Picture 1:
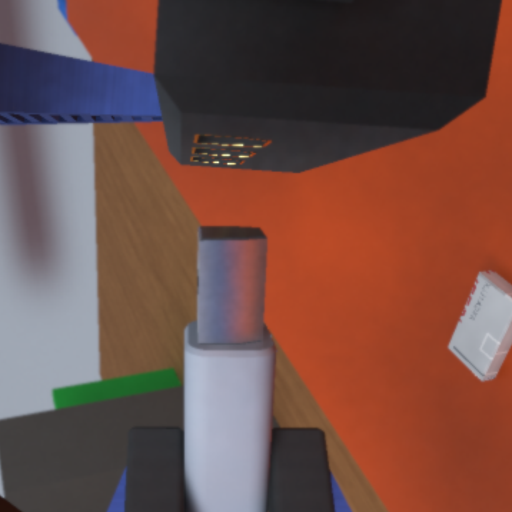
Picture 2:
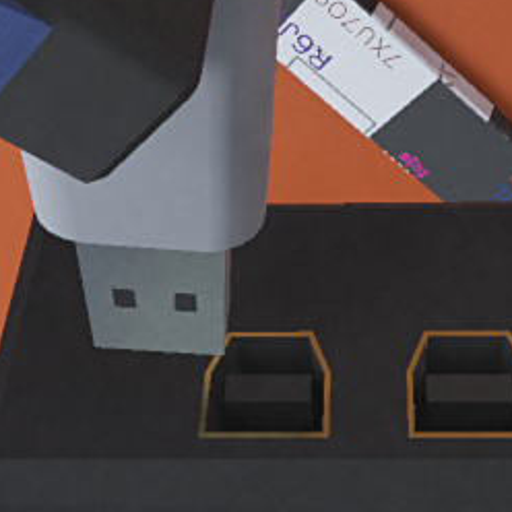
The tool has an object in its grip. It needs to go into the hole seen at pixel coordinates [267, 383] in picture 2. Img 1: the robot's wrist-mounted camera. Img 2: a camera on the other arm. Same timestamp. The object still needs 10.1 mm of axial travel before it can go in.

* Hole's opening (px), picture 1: (231, 141)
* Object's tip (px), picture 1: (231, 231)
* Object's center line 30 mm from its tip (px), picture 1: (225, 467)
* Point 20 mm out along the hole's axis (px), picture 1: (216, 311)
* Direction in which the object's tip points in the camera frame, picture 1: [-0.01, -0.94, -0.34]
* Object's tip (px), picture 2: (167, 305)
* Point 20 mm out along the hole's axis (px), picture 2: (231, 221)
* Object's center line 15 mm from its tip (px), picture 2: (155, 141)
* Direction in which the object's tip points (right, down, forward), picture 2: [-0.11, 0.64, 0.76]
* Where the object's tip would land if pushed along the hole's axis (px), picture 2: (193, 376)
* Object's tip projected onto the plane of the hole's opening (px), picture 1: (240, 136)
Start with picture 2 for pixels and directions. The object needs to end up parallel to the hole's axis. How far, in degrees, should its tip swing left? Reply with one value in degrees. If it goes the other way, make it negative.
-8.8
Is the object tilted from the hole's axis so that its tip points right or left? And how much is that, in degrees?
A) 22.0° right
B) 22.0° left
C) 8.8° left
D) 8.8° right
C
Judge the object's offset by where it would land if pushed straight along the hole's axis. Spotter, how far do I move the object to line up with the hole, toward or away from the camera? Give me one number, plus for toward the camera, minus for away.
+2 mm
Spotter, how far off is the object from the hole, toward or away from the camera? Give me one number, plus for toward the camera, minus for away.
-2 mm
